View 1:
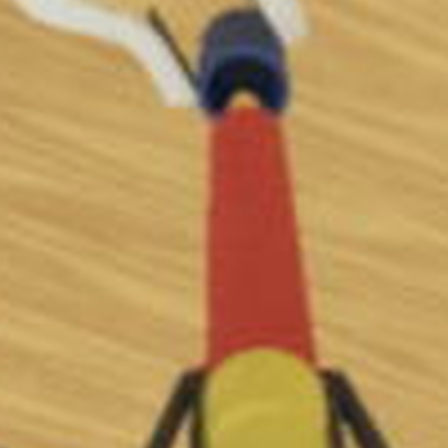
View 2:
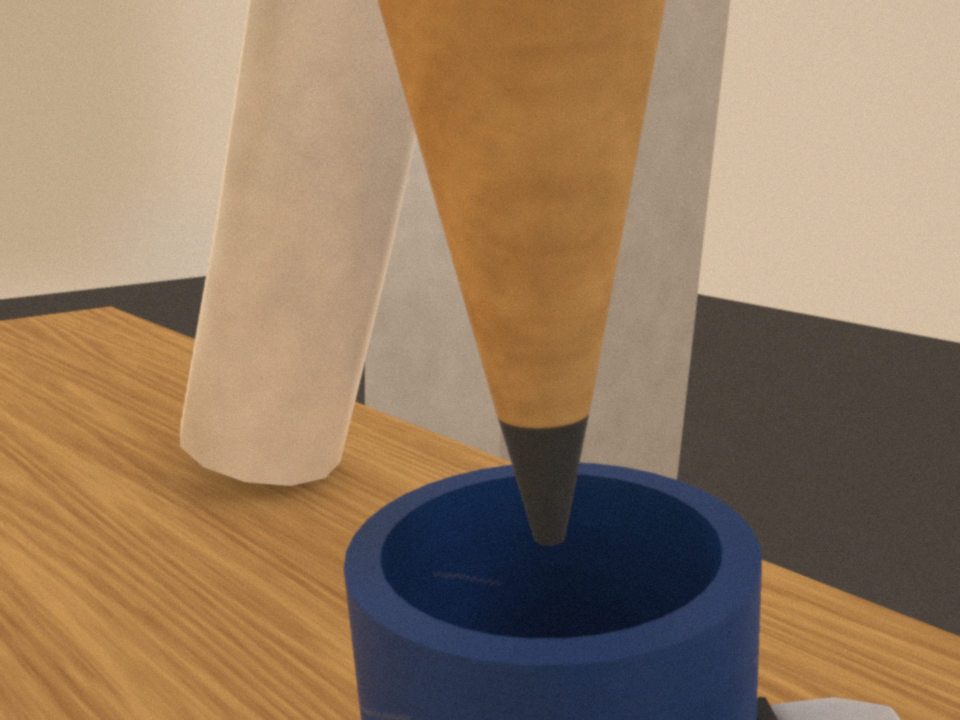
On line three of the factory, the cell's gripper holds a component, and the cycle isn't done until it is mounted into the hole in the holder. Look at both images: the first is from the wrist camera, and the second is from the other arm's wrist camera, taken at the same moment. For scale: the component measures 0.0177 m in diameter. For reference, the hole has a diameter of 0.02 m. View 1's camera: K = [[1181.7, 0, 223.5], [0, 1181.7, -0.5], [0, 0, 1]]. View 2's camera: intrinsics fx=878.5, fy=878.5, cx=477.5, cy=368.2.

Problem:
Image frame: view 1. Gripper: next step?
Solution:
It's lined up and straight, so guide it straight in.

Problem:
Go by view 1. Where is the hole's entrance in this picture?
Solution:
(243,91)

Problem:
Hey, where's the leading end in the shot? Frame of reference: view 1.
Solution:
(243,92)

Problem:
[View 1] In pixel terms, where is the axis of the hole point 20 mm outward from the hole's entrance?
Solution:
(245,121)

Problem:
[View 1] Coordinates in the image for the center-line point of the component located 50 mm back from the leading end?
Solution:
(249,174)

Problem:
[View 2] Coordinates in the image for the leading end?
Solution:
(549,538)

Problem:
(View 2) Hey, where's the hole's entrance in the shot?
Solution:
(548,541)

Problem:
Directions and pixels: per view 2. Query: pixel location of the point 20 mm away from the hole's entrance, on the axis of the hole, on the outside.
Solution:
(534,202)

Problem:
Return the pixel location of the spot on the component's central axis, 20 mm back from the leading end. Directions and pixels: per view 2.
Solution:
(532,199)

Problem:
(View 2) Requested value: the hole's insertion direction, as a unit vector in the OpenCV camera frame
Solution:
[0.06, 0.96, 0.28]

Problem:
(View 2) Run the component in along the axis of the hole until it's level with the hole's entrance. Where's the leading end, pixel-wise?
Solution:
(549,540)

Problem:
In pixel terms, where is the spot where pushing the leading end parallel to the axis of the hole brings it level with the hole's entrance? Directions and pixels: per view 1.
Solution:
(243,91)
